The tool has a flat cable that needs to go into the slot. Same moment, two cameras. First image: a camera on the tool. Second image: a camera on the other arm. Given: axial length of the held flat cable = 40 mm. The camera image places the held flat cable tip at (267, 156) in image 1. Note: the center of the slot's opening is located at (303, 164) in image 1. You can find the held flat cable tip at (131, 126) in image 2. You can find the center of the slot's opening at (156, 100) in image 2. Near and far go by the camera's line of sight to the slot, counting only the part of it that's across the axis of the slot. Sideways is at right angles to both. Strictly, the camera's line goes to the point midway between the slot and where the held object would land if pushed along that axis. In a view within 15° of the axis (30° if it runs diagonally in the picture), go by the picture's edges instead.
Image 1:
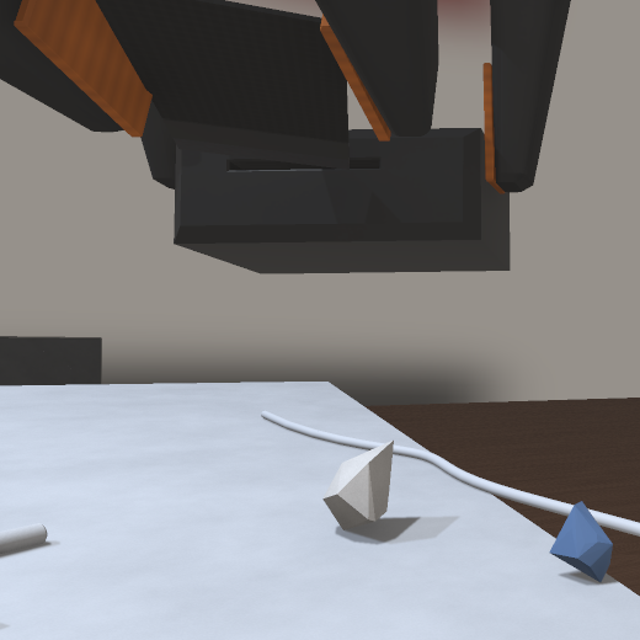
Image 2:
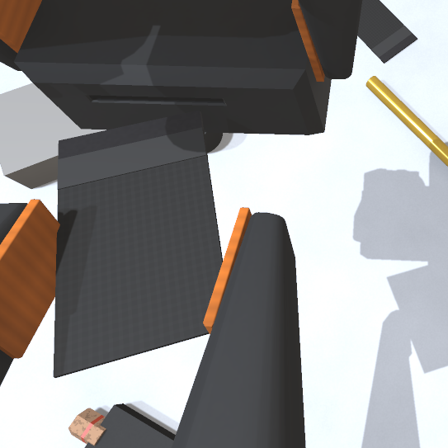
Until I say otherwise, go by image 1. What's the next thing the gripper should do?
Swing the flat cable's rear end 20° left and 4° down in the image, pivoting on its tip. Move the flat cable 3.1 mm right and 0.5 mm up in the image. Then guide it straight in.
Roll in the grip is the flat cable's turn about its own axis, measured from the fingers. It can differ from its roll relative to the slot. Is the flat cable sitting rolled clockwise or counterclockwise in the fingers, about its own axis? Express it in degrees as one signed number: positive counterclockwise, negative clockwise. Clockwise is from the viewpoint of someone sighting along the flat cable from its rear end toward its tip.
1
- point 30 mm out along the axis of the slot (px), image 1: (191, 83)
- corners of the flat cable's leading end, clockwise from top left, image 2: (58, 140), (199, 109), (201, 113), (62, 143)
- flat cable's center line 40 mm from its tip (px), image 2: (145, 350)
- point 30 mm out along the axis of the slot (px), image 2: (106, 264)
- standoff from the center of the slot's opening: 5.2 mm
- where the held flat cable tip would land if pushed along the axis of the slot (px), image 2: (139, 101)
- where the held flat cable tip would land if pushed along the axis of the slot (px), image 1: (283, 167)
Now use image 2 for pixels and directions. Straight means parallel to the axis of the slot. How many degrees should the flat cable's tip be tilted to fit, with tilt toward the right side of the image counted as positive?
14°
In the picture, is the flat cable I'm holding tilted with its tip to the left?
Yes
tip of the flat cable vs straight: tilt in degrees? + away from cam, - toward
+15°
